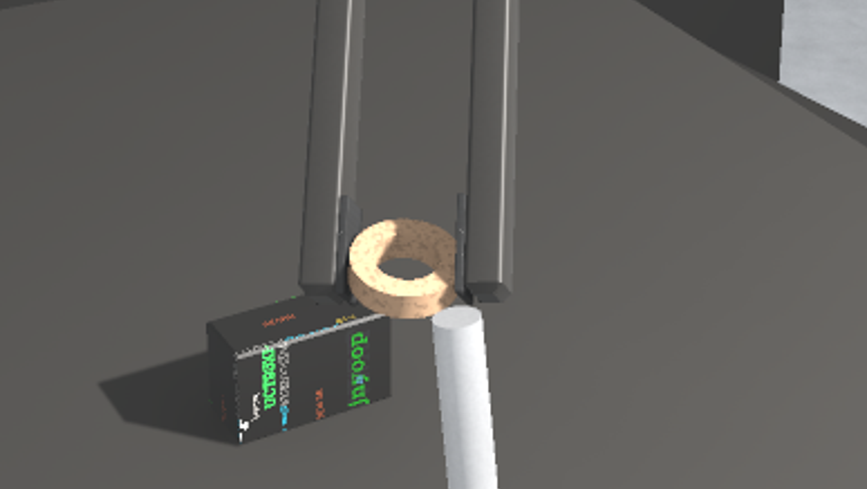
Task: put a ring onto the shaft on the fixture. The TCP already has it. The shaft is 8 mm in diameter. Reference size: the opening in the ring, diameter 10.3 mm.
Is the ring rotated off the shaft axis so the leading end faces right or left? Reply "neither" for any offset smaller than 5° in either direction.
left
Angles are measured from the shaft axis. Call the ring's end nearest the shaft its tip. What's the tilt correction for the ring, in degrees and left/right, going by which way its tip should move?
8° right
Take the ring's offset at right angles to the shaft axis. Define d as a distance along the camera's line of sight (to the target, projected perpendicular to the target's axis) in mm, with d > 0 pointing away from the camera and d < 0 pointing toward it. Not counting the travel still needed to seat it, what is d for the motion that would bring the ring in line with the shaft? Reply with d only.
6.0
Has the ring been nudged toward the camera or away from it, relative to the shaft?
Toward it
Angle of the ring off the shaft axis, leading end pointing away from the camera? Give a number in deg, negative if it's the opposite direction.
19
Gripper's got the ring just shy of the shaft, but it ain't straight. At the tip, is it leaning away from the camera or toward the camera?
Away
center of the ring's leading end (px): [404, 280]
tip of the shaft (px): [456, 317]
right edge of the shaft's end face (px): [481, 314]
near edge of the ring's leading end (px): [405, 320]
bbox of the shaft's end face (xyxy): [431, 306, 481, 328]
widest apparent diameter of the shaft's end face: 50 px
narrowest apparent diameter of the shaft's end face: 22 px
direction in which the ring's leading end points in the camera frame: [-0.08, 0.84, 0.54]
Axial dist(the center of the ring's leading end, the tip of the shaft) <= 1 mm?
no
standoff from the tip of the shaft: 9.9 mm
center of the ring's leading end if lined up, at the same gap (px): [451, 259]
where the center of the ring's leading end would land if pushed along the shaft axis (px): [410, 339]
